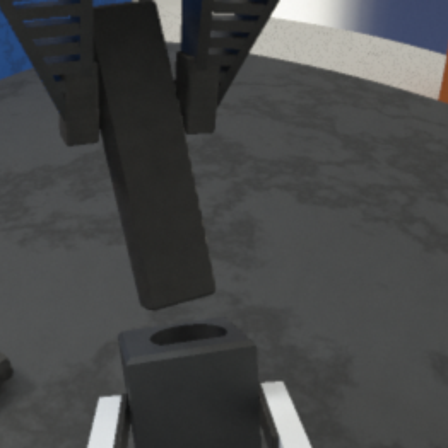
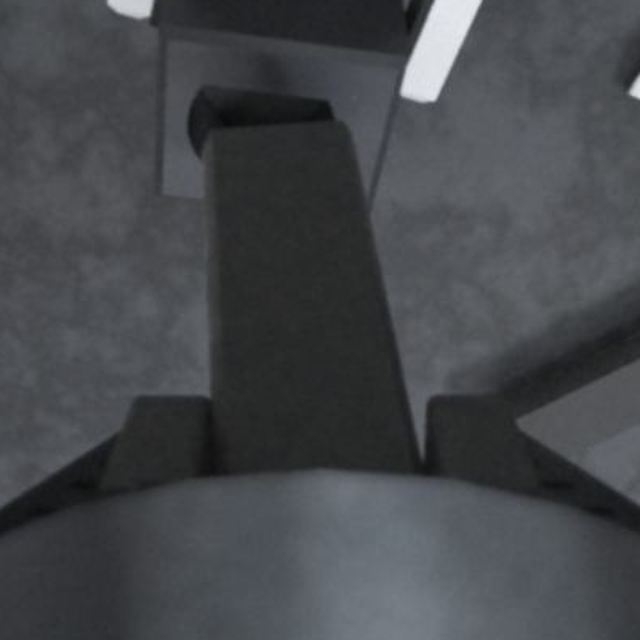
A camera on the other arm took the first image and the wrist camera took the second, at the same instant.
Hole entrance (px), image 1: (188, 334)
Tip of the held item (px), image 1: (178, 299)
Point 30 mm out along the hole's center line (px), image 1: (179, 242)
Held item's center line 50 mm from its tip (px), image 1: (144, 138)
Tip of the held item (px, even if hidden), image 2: (278, 156)
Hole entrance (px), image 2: (261, 130)
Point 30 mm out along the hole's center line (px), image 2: (253, 251)
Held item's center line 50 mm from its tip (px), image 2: (310, 413)
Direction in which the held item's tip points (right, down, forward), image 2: [-0.09, -0.76, 0.64]
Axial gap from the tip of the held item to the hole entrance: 13.0 mm
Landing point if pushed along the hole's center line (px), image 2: (280, 108)
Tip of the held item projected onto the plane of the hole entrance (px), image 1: (183, 339)
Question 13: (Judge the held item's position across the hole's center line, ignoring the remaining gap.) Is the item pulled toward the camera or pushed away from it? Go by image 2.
pulled
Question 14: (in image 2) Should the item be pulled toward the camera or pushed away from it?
pushed
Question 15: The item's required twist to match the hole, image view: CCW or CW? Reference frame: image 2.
CW
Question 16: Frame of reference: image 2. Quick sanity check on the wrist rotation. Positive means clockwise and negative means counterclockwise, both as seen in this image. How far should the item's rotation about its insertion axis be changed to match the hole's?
9°
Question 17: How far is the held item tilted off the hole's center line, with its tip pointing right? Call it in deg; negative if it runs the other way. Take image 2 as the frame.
-6
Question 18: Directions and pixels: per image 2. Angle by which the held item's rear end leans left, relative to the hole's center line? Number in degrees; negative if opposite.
-6
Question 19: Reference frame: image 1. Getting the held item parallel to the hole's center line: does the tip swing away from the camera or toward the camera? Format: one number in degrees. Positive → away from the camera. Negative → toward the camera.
-1
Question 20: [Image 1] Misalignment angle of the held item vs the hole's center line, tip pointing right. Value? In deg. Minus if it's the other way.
6
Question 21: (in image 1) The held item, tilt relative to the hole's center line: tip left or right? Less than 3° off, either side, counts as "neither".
Right
